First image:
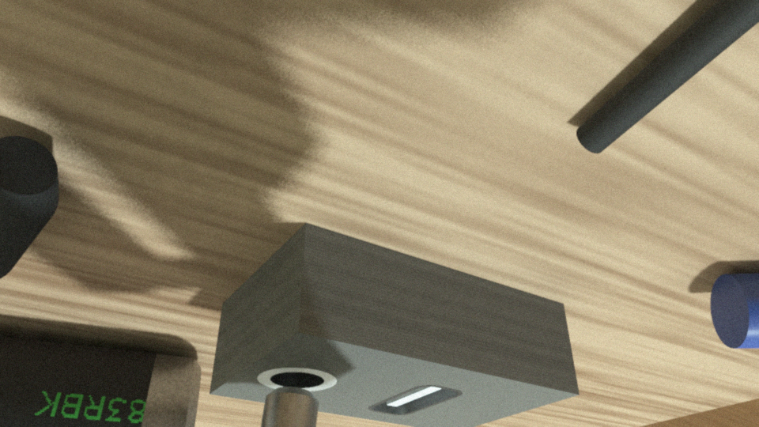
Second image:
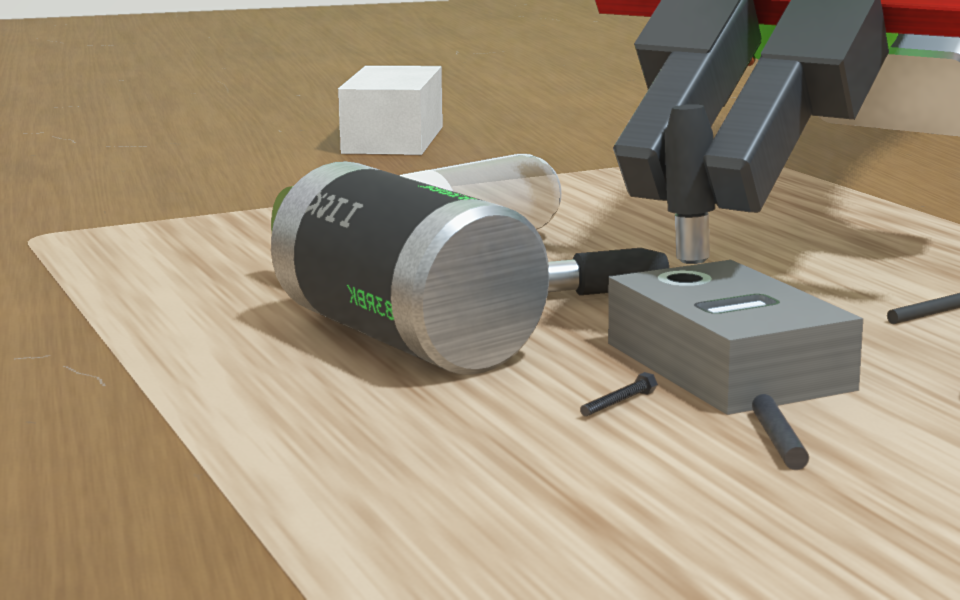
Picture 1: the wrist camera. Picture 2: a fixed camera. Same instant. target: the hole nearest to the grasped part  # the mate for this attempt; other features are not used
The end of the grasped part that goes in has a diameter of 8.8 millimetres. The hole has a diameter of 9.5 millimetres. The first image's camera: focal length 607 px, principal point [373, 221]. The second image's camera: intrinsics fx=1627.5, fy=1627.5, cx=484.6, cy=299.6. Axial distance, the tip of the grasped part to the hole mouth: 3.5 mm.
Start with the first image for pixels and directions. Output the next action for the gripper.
Swing the grasped part's rear end 4° right, pivoting on its tip. Move the grasped part 0.1 cm right and 0.5 cm away from the camera. Then slide it straight in.
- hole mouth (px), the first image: [297, 380]
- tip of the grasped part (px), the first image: [293, 392]
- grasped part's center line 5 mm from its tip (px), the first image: [289, 423]
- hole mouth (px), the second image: [684, 278]
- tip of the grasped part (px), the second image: [693, 261]
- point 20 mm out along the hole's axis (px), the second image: [686, 203]
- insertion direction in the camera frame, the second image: [0.01, 0.96, 0.29]
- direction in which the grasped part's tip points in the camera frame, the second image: [0.07, 0.96, 0.25]
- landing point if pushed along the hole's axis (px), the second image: [693, 274]
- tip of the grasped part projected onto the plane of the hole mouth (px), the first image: [294, 371]

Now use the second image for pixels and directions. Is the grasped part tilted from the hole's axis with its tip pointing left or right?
right

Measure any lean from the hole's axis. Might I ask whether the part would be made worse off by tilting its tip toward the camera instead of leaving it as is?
Yes

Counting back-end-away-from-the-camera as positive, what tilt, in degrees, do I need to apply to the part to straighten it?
-2 degrees

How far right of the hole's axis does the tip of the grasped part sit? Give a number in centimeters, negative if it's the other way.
0.2
